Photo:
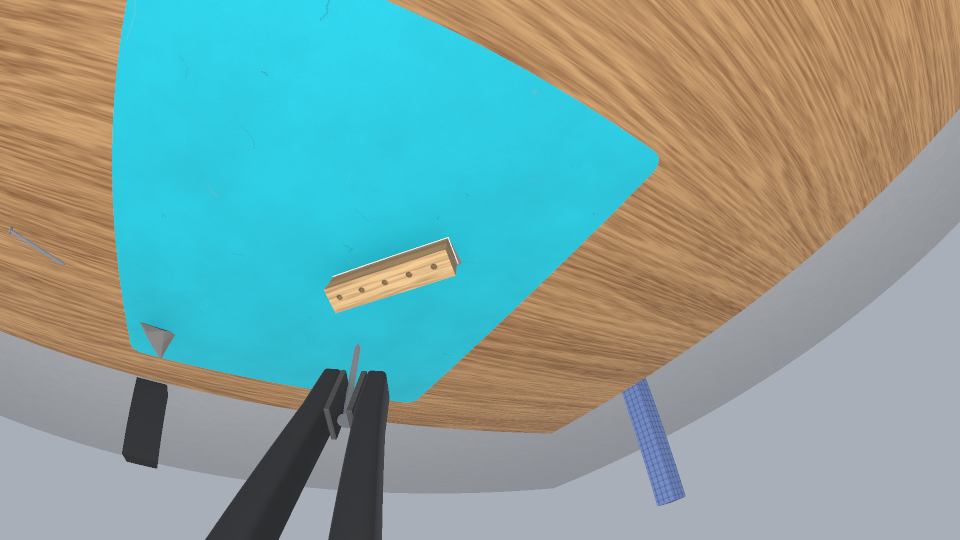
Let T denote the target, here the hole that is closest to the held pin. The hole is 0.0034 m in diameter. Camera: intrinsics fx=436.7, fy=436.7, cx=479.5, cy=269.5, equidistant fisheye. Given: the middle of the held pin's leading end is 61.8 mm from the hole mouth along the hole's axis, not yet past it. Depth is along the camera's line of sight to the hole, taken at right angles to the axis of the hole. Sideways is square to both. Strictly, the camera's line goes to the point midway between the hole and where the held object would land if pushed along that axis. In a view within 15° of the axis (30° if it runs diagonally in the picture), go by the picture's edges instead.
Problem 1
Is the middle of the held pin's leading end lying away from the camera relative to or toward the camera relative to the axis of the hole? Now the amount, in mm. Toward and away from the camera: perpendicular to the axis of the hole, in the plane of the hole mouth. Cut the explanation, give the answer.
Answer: Away, 2 mm
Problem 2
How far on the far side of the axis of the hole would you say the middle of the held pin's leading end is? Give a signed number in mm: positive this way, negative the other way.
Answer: 2
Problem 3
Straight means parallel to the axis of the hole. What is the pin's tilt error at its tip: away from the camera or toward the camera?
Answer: The tip is off by 4.0° away from the camera.
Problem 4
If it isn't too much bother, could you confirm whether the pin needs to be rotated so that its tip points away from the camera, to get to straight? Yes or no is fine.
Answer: No
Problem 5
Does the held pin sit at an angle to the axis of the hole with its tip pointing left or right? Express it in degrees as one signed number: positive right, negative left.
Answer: -7.5
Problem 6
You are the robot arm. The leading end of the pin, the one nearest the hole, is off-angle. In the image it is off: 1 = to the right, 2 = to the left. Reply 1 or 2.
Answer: 2
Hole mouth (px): (384,282)
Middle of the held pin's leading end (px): (358,343)
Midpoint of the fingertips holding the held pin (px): (356,385)
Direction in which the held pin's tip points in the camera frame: [-0.15, -0.38, 0.91]
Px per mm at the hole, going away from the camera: 1.6
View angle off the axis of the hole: 27.1°
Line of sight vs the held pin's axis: 32.5°
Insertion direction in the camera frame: [0.00, -0.38, 0.92]
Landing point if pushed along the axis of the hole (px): (384,286)
